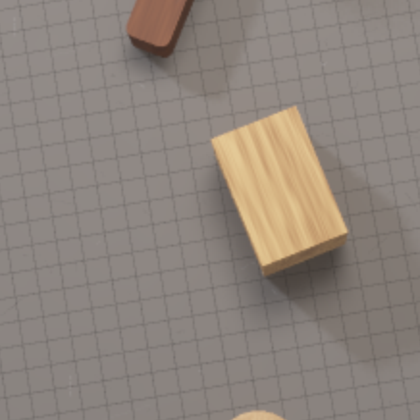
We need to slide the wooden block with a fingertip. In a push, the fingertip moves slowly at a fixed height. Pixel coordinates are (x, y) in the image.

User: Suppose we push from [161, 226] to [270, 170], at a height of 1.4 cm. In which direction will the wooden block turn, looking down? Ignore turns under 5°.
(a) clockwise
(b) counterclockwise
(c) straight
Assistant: a
